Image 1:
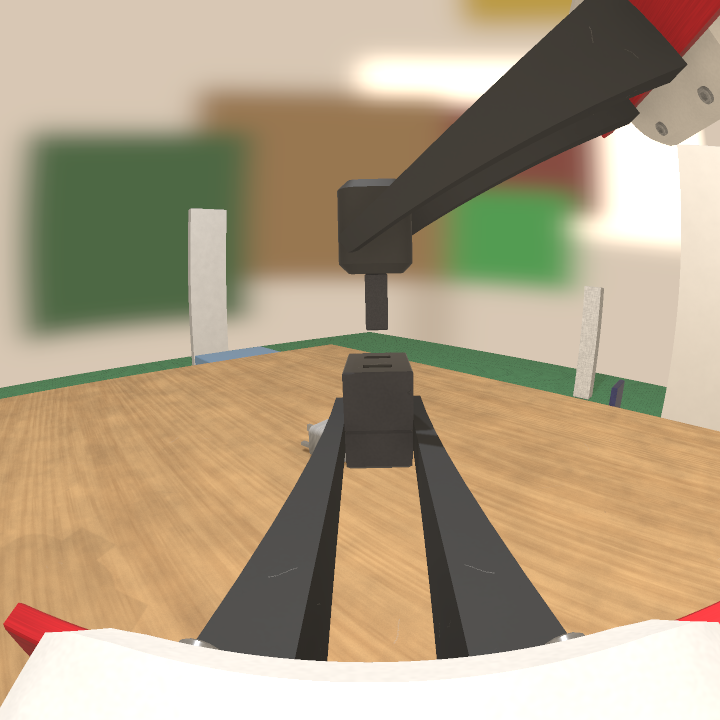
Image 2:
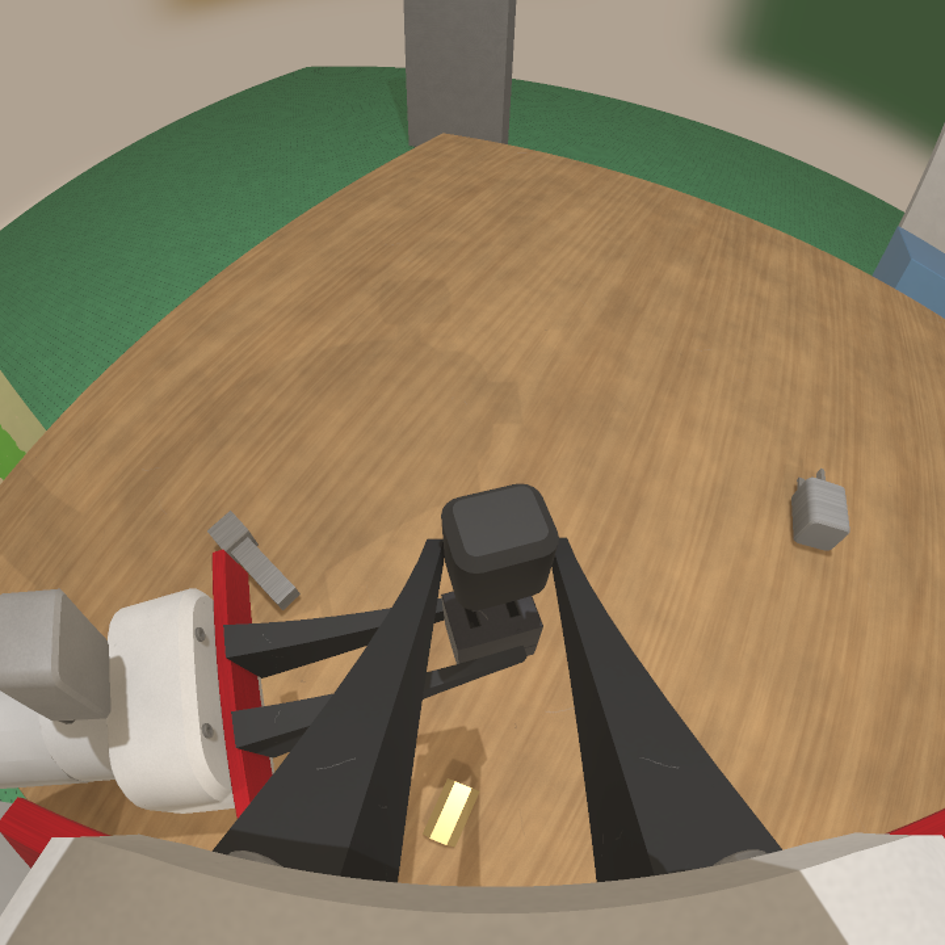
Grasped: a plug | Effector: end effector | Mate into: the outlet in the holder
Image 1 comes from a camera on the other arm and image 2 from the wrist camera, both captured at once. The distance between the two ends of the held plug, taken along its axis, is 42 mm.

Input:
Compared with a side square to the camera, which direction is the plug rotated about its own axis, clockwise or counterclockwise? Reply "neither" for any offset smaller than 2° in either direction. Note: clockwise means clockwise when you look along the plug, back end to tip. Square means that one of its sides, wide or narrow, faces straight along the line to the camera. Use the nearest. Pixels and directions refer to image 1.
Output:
neither
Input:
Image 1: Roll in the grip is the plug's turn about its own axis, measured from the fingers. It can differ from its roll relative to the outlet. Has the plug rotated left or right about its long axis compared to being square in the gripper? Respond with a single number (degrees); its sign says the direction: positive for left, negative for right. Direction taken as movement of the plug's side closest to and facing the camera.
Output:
-17
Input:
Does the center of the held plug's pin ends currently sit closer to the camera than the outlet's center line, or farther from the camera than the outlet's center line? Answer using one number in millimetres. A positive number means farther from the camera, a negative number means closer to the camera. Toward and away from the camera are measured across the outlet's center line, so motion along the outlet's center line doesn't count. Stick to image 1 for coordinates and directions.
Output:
0.0
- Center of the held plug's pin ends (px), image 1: [376, 327]
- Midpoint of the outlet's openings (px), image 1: [377, 361]
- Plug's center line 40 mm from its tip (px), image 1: [374, 194]
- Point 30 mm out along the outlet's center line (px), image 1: [374, 261]
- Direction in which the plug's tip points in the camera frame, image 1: [0.02, 0.97, 0.22]
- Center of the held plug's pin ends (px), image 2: [492, 596]
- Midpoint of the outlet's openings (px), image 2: [491, 610]
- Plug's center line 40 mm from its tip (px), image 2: [499, 525]
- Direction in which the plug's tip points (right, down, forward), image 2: [-0.02, 0.59, 0.81]
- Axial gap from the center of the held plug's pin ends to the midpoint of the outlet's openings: 10.5 mm
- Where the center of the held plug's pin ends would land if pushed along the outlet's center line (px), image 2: [491, 610]
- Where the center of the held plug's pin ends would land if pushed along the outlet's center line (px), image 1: [377, 361]
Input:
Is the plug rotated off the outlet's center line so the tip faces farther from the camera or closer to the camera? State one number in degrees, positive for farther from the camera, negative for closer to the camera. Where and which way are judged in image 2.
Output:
0
